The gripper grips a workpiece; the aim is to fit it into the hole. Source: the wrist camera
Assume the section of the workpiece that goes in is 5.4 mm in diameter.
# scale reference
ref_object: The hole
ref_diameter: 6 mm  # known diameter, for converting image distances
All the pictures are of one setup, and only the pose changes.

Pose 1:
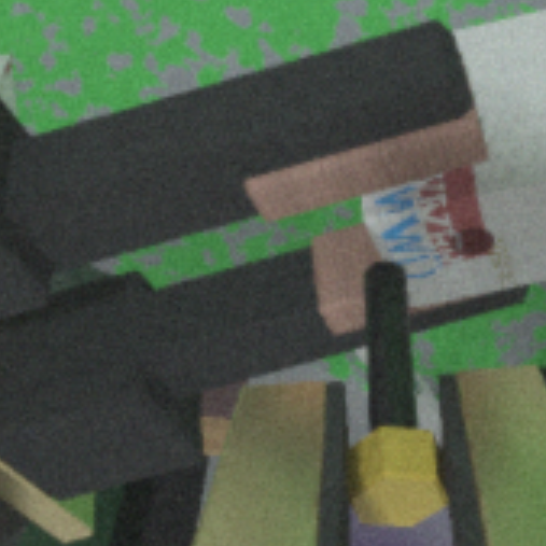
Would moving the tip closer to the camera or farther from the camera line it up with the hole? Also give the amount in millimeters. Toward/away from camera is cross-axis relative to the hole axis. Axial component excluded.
Farther, 1.8 mm
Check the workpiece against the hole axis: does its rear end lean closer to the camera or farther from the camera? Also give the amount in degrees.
Closer, 7 deg
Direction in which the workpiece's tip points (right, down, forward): [-0.11, -0.70, 0.71]

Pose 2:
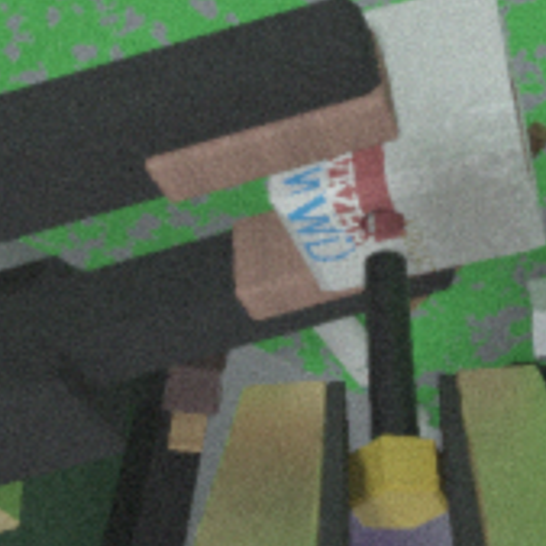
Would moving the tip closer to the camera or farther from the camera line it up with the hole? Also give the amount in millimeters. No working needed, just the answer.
0.0 mm
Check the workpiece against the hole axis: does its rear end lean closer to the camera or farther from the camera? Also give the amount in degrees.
0 deg
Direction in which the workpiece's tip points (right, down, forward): [-0.11, -0.78, 0.62]
